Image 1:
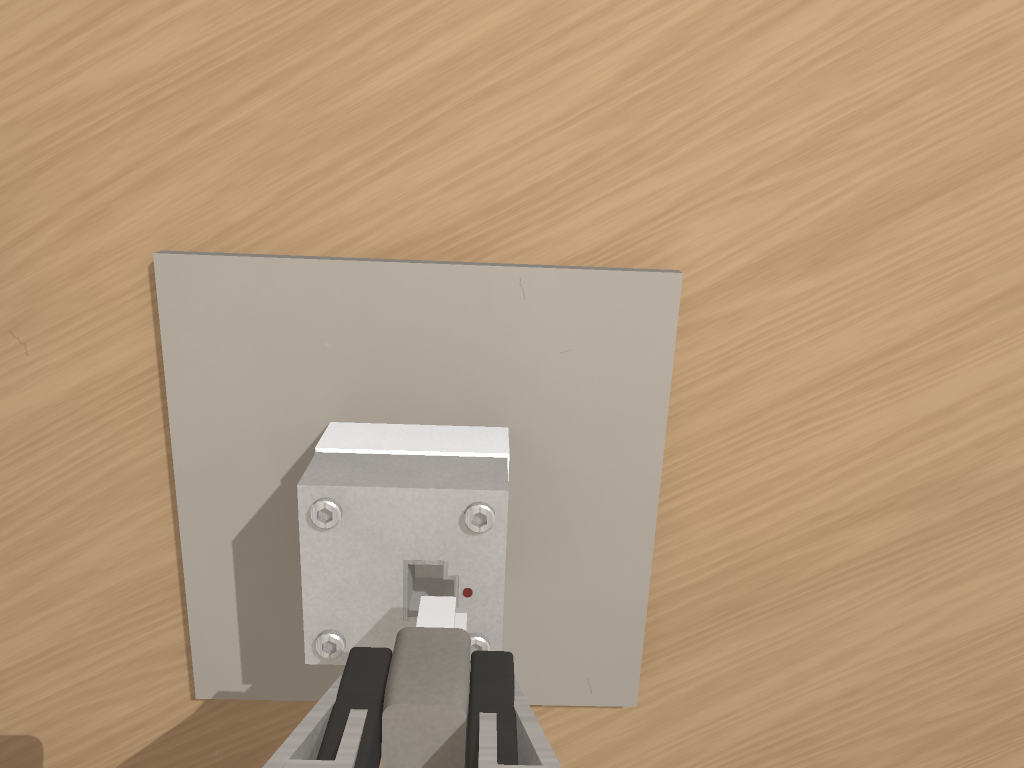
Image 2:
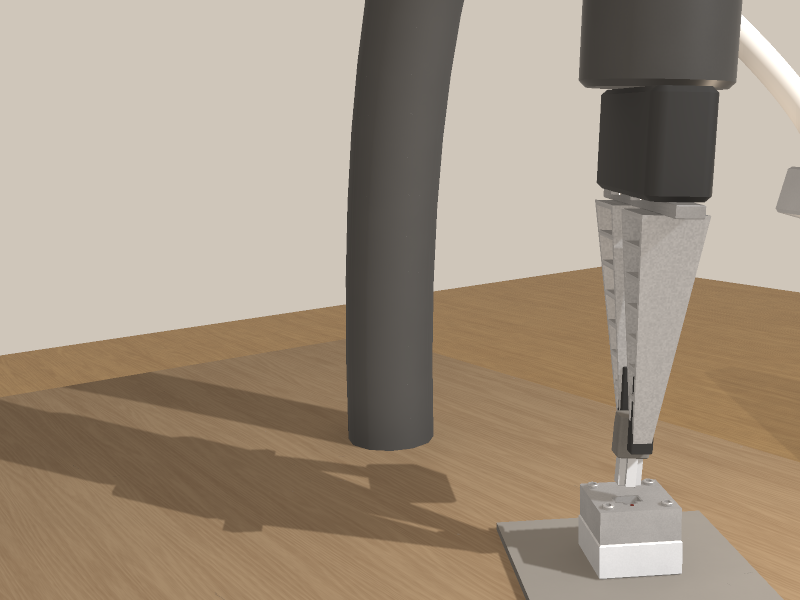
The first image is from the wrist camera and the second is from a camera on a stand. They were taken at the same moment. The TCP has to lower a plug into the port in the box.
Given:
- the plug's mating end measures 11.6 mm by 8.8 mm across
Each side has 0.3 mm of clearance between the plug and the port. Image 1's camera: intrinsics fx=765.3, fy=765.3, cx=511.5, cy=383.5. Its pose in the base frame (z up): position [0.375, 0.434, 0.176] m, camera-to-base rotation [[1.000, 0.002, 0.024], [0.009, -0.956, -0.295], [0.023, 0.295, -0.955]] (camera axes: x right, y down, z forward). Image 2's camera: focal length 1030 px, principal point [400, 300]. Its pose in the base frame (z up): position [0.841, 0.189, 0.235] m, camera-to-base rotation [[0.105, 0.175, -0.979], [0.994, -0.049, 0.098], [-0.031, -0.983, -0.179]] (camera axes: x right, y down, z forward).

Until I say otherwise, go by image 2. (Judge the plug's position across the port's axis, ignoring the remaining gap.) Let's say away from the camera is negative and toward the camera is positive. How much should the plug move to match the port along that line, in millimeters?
-3.3 mm
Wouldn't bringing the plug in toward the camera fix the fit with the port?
No
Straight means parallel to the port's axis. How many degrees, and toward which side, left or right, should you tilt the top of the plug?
5 degrees, left
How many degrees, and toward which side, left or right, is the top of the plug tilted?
5 degrees, right
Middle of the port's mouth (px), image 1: [425, 591]
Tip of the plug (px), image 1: [437, 623]
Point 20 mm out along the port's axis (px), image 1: [415, 653]
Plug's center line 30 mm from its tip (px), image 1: [426, 726]
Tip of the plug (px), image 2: [627, 483]
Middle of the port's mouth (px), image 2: [627, 499]
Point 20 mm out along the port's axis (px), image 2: [627, 461]
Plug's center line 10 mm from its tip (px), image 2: [629, 464]
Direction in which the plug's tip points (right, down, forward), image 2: [-0.05, 0.98, 0.18]
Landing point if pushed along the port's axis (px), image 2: [627, 501]
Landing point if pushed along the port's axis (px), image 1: [441, 595]
